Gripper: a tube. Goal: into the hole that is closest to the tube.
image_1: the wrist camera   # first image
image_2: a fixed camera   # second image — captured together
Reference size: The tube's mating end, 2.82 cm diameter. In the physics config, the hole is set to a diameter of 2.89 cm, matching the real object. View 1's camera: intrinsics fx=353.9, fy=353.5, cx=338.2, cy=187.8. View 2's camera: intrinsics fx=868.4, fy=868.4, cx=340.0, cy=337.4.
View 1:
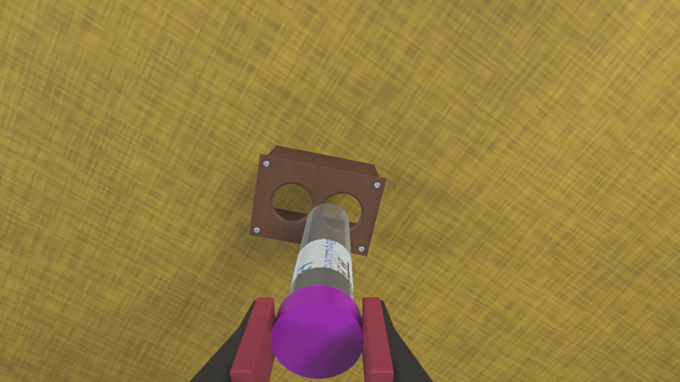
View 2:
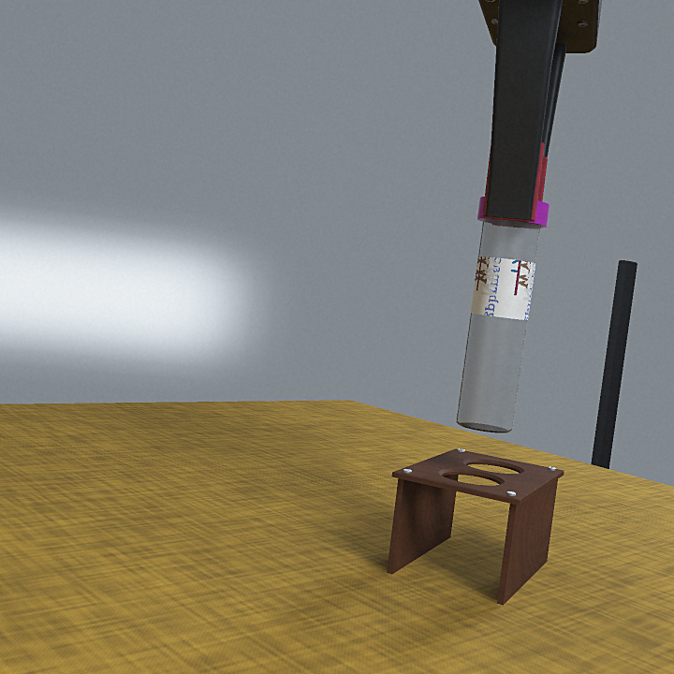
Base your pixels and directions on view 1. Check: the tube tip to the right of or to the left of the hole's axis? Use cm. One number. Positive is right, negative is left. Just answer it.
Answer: -0.96
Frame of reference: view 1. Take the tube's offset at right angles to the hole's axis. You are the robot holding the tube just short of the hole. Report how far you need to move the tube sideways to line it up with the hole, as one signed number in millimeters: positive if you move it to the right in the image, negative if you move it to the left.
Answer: +9.6 mm
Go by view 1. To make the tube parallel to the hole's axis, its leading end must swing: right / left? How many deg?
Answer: 0°
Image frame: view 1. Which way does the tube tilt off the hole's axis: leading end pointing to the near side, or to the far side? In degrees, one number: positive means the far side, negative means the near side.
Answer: 0
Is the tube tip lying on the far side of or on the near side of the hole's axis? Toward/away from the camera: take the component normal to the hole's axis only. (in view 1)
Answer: Near side
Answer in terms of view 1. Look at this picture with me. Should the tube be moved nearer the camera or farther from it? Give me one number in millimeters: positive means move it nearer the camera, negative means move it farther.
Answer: -1.9 mm
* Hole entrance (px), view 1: [341, 212]
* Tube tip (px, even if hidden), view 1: [327, 222]
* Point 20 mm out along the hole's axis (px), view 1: [342, 223]
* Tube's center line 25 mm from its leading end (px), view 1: [326, 238]
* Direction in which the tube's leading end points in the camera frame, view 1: [0.01, -0.29, 0.96]
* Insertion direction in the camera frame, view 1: [0.00, -0.30, 0.95]
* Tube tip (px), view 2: [483, 427]
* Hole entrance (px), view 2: [471, 476]
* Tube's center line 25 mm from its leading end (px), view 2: [490, 378]
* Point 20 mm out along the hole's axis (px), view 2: [476, 436]
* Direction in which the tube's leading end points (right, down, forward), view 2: [-0.12, 0.99, 0.06]
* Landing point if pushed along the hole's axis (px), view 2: [477, 473]
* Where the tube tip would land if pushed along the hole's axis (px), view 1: [328, 210]
